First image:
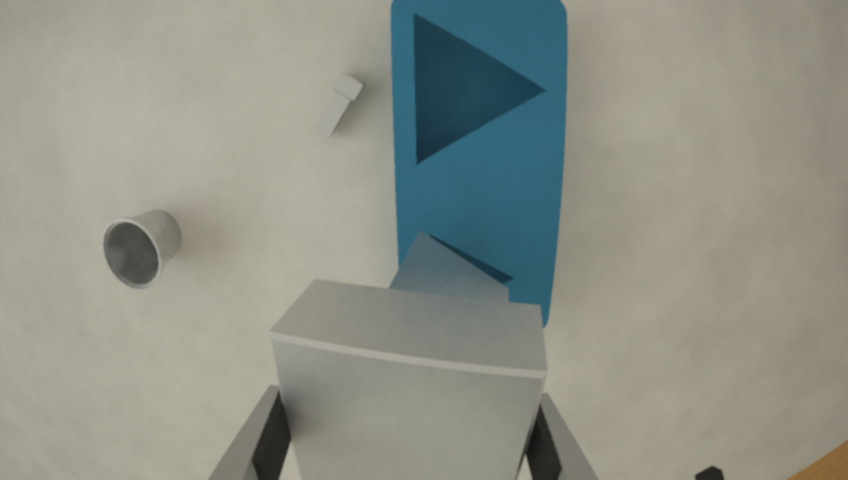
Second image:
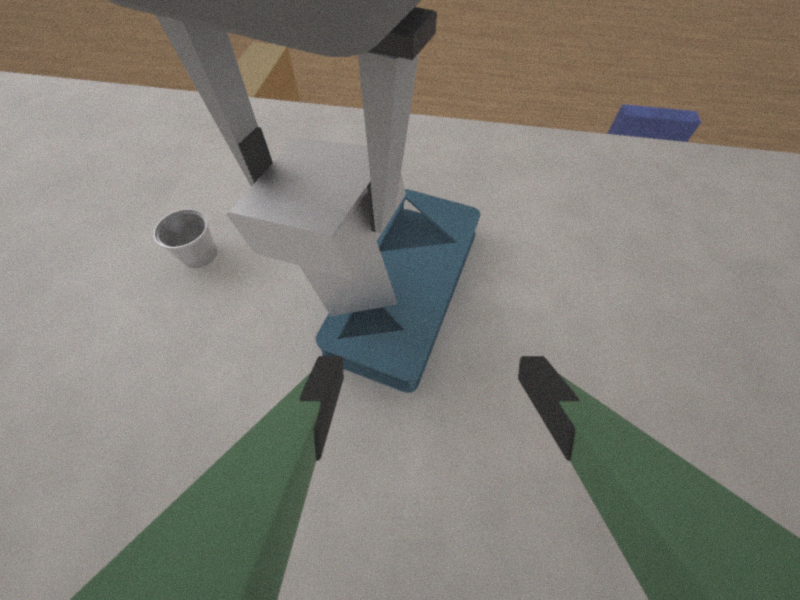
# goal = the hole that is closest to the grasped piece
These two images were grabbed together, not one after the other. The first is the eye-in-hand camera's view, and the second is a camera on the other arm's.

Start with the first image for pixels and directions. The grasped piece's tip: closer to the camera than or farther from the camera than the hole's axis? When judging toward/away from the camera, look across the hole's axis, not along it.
closer
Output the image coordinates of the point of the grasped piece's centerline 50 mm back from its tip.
[426, 357]
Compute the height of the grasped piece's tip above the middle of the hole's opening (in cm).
1.33 cm
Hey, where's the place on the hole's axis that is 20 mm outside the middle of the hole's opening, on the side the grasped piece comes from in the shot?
[463, 302]
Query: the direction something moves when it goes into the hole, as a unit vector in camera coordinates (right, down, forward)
[-0.01, -0.34, 0.94]
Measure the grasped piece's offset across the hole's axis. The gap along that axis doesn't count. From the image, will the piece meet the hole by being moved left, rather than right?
No
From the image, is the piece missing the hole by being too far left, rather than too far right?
Yes
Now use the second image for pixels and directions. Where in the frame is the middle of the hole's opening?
[369, 317]
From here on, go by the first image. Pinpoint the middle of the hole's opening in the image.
[459, 280]
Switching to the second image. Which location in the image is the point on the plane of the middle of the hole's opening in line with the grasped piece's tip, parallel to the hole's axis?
[365, 306]
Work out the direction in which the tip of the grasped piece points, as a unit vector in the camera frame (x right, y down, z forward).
[0.18, 0.56, 0.81]
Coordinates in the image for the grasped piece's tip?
[363, 295]
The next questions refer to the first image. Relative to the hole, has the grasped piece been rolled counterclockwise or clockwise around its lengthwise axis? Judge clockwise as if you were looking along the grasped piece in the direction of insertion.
clockwise
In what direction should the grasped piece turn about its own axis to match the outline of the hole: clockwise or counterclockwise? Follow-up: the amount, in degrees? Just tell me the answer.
counterclockwise, 3 degrees
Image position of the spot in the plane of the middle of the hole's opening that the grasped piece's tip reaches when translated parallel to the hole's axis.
[446, 266]
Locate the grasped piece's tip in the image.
[448, 280]
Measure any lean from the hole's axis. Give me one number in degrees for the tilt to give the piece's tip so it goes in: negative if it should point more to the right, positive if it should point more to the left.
+11°
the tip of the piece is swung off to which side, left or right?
right
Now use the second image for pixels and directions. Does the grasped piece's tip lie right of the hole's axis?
no
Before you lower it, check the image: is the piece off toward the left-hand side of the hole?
Yes
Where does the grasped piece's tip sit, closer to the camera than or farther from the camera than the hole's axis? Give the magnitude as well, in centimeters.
farther, 0.84 cm
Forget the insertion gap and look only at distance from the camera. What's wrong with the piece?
Too far from the camera.
